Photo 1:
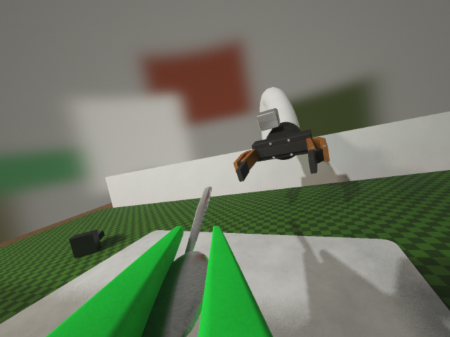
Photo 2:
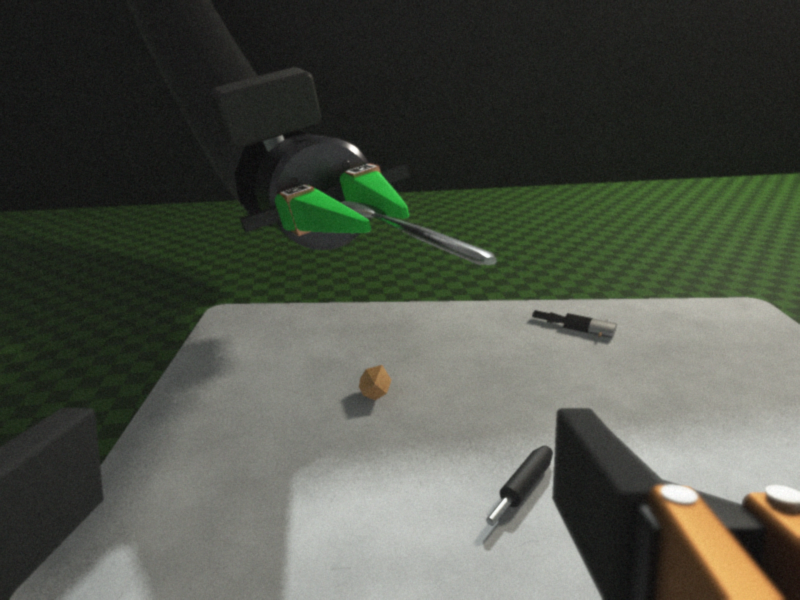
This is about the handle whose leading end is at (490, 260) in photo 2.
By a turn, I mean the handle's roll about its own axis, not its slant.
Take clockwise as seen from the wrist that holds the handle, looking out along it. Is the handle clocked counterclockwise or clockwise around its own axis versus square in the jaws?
counterclockwise
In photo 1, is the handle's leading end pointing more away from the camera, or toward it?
away
